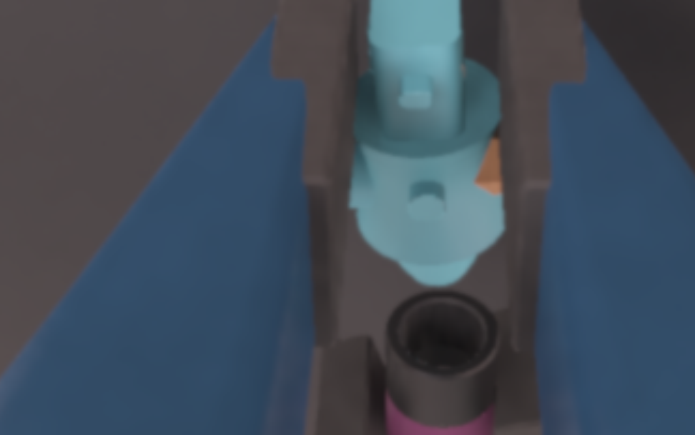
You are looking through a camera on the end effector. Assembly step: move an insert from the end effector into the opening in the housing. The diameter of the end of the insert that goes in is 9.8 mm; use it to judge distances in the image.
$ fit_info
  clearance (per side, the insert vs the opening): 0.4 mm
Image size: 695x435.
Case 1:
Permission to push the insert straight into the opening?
No. Swing the insert's tail end 4 degrees right, pivoting on its tip. Shift the insert 0.8 mm right and 1.8 mm farther from the camera. Then slide it straight in.
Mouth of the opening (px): (442, 331)
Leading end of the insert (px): (438, 263)
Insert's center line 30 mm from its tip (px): (420, 71)
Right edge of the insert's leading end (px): (467, 262)
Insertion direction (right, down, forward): [0.01, 0.79, 0.61]
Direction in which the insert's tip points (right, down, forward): [0.09, 0.79, 0.60]
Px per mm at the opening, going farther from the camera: 6.1
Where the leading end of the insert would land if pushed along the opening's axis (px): (436, 342)
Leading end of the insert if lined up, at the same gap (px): (444, 252)
